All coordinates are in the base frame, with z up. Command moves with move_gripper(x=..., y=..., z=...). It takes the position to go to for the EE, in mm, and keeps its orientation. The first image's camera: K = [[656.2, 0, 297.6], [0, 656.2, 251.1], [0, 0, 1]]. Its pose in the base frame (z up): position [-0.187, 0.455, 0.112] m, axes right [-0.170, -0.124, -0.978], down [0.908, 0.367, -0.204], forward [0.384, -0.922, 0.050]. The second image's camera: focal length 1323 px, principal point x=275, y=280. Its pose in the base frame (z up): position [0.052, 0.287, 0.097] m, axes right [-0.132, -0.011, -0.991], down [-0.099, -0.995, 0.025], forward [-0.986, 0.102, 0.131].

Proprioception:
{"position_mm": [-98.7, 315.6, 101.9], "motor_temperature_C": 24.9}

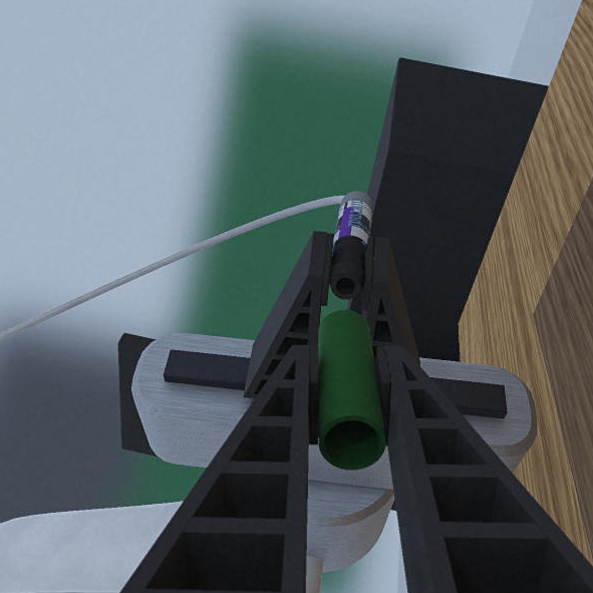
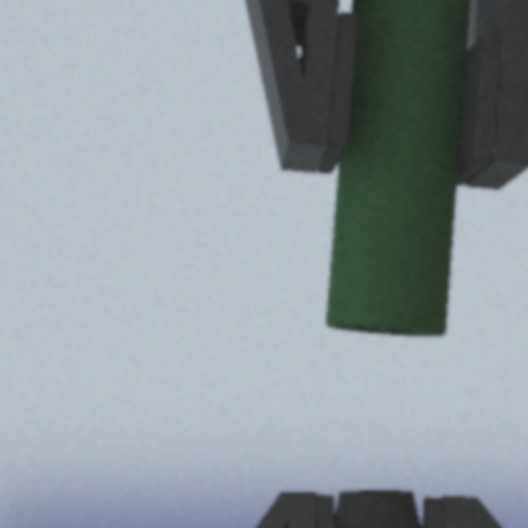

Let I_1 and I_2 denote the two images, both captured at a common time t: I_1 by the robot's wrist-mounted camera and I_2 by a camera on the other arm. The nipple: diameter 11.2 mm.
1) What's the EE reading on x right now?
-98.7

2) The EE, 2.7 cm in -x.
move_gripper(x=-125.7, y=315.6, z=101.9)
